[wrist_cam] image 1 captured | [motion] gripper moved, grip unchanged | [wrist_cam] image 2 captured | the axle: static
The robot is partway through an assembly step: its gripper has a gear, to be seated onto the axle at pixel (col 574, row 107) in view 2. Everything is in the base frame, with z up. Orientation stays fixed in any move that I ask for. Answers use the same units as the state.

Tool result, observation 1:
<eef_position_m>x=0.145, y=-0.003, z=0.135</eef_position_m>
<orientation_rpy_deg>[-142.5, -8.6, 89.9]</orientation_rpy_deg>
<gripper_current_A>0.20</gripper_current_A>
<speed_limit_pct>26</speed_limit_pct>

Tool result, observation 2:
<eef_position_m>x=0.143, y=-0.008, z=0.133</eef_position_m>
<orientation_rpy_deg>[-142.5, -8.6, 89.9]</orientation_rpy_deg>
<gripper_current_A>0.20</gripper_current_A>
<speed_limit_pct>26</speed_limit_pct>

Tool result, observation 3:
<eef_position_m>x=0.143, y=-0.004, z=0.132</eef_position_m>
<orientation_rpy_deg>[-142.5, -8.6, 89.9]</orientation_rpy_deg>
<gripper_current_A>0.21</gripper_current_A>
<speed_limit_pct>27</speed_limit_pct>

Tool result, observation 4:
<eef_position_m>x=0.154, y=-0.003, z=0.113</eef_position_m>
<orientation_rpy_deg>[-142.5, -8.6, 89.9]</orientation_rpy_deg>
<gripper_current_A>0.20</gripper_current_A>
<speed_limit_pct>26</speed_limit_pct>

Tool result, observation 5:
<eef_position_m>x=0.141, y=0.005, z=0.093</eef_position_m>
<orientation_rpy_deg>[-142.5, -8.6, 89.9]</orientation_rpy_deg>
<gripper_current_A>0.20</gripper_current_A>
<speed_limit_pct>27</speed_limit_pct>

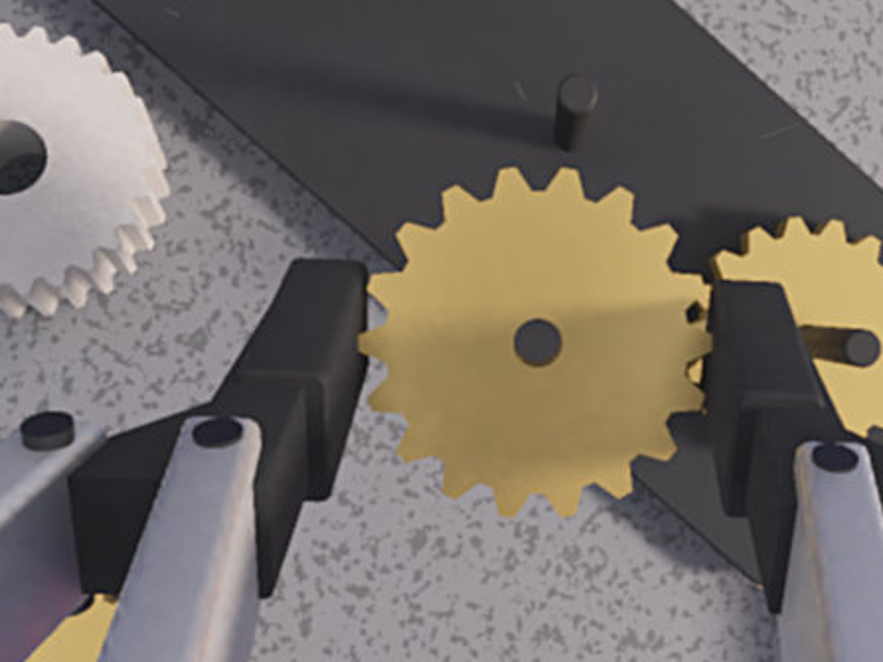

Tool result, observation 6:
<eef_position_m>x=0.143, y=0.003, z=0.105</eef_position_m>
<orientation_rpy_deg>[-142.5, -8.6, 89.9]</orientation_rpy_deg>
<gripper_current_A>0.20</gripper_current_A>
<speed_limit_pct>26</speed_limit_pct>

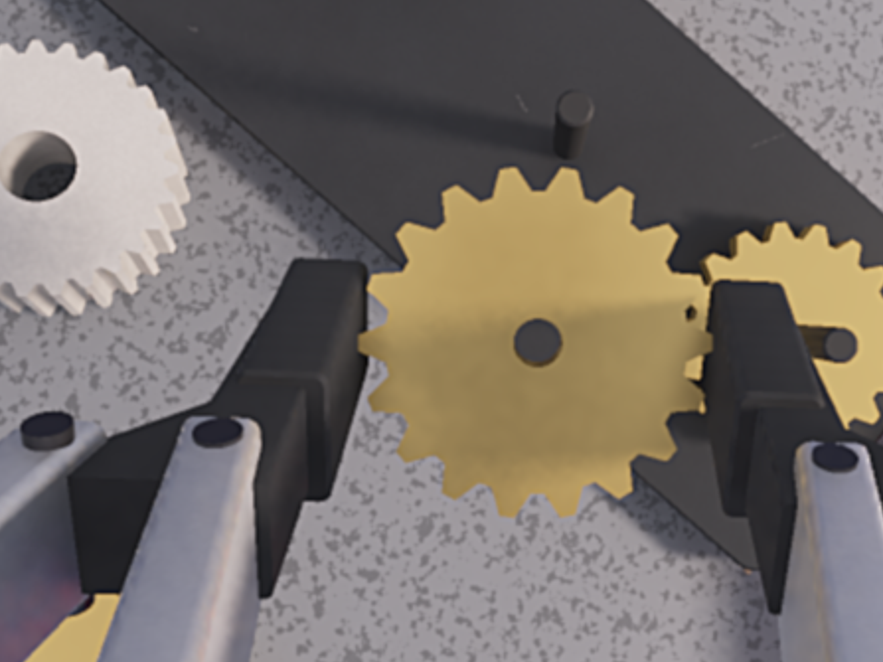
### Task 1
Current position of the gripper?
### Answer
x=0.143, y=0.003, z=0.105
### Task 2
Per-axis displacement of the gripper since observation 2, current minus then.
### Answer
x=0.000, y=0.011, z=-0.028
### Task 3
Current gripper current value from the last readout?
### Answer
0.20 A
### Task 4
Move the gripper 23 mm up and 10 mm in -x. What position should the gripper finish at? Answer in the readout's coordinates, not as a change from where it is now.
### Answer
x=0.133, y=0.003, z=0.128
